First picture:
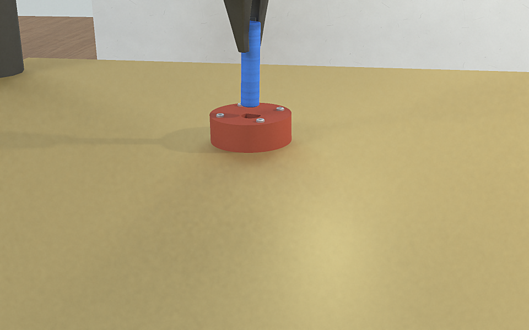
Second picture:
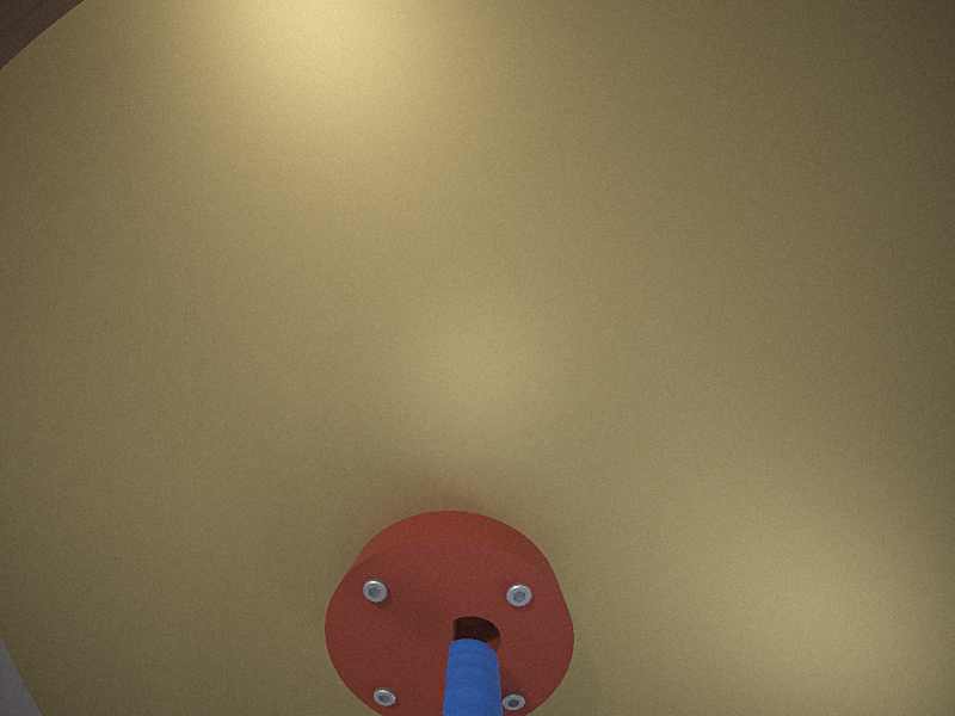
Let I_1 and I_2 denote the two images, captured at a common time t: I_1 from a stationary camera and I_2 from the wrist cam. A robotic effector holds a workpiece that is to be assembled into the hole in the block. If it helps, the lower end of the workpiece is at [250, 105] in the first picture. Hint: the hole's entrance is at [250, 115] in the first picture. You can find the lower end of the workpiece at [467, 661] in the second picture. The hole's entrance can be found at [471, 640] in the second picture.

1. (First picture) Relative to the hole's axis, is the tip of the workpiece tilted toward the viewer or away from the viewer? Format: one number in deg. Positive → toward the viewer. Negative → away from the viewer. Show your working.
If it were straight, the workpiece would be seen about 75° from end-on
It's seen about 73° from end-on
Its rear end leans 75 - 73 = 2° toward the viewer, so its tip points away from the viewer
Answer: -2
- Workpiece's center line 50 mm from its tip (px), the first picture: [250, 42]
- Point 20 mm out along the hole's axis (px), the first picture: [250, 91]
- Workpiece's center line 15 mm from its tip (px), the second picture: [466, 697]
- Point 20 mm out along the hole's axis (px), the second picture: [469, 687]
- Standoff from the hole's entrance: 8.4 mm
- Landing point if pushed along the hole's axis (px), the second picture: [468, 643]
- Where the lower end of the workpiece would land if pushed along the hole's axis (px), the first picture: [250, 115]
